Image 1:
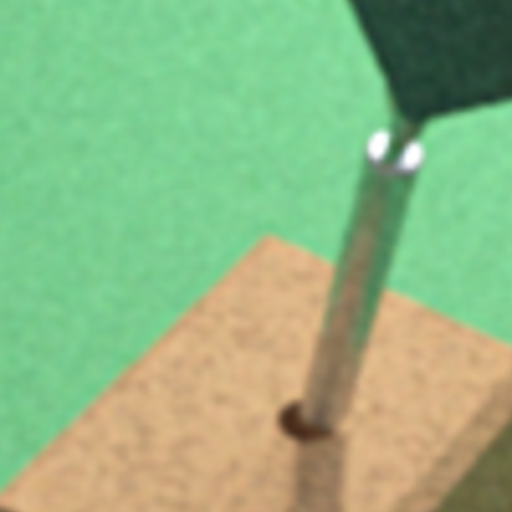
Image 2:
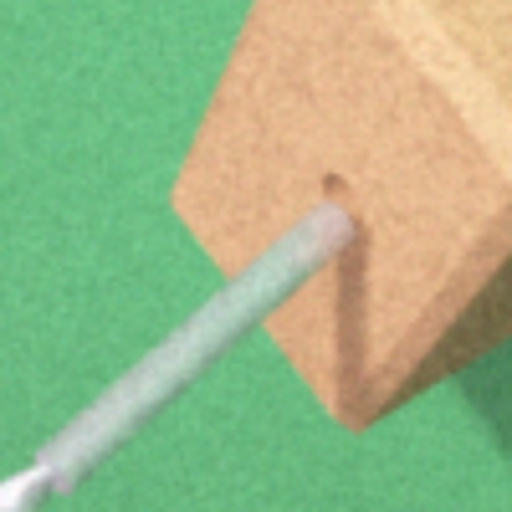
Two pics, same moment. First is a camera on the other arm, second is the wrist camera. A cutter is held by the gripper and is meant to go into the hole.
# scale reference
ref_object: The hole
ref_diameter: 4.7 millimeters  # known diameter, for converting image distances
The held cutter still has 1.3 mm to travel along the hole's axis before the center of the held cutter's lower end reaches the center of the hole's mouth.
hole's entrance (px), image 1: (305, 420)
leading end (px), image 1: (323, 411)
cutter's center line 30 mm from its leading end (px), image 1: (395, 148)
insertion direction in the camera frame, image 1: [-0.08, 0.74, 0.66]
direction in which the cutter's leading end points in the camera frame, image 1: [-0.16, 0.63, 0.76]
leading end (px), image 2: (339, 219)
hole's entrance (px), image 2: (340, 202)
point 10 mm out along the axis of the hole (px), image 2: (235, 266)
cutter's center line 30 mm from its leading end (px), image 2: (46, 478)
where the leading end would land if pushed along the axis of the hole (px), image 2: (352, 211)
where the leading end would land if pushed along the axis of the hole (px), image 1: (322, 423)
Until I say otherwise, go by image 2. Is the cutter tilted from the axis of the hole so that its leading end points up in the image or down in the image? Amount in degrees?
up, 10°
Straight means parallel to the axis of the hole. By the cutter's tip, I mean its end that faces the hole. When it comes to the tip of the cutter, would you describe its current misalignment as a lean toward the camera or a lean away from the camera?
Toward
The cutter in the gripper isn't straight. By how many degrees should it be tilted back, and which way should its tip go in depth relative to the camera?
3°, tip away from the camera
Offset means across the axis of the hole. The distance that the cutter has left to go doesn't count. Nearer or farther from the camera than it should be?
nearer
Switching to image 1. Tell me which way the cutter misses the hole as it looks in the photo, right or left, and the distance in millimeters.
Right, 1.3 millimeters
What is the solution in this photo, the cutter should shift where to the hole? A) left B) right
A
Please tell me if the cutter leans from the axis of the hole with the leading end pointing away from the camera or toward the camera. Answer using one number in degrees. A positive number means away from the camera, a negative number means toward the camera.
+8
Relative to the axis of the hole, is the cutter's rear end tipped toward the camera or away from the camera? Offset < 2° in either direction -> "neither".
toward
